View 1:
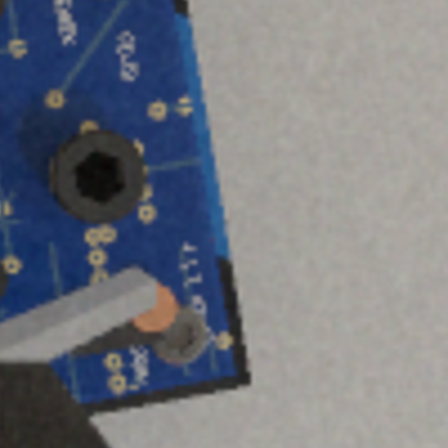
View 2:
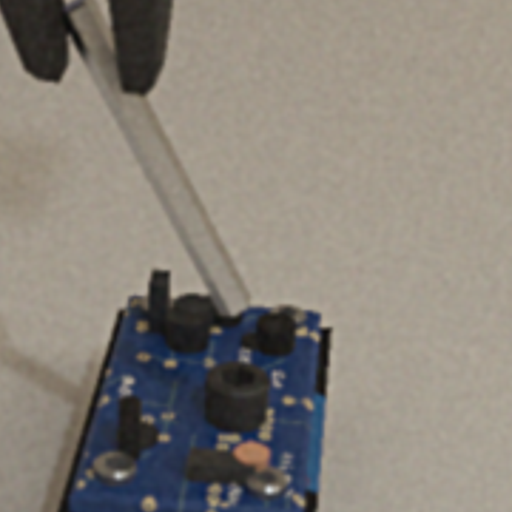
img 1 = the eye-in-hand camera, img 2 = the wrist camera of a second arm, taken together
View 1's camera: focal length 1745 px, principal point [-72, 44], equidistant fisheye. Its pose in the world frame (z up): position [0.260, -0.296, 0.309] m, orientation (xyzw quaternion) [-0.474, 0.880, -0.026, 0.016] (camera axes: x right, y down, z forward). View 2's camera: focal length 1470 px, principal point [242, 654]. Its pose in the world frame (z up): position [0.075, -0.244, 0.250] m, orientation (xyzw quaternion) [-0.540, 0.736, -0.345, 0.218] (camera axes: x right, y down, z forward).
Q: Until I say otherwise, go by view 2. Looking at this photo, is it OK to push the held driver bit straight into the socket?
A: No. Tilt the held driver bit's rear end 28.9 degrees to the right, pivoting on its tip. Turn it 9.3 degrees anticlockwise, as seen from its rear end. Move the held driver bit 0.6 mm to the right and 10.1 mm away from the viewer. Then push it straight in.
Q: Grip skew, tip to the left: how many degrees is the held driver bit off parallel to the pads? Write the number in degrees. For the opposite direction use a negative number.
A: -28.3
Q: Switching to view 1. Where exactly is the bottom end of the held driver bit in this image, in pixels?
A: [136, 291]
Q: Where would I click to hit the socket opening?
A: [100, 177]
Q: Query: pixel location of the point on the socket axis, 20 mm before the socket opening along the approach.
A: [121, 180]
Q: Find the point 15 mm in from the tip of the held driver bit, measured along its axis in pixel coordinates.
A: [67, 323]
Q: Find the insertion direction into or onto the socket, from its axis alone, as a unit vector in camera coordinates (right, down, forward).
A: [0.00, 0.06, 1.00]
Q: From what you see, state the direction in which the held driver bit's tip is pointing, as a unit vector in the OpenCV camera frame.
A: [0.48, -0.05, 0.88]
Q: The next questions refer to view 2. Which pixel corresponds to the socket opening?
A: [237, 376]
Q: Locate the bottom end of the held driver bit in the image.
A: [237, 307]
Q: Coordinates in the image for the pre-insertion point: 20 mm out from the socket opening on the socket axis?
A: [245, 248]
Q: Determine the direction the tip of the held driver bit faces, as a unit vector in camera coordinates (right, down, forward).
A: [0.44, 0.68, 0.58]
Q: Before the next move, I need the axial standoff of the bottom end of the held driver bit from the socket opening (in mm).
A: 16.6
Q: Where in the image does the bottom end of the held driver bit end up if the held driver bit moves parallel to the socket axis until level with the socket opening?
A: [231, 414]
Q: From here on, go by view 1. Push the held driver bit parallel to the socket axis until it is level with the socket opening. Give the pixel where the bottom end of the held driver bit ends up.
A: [116, 278]
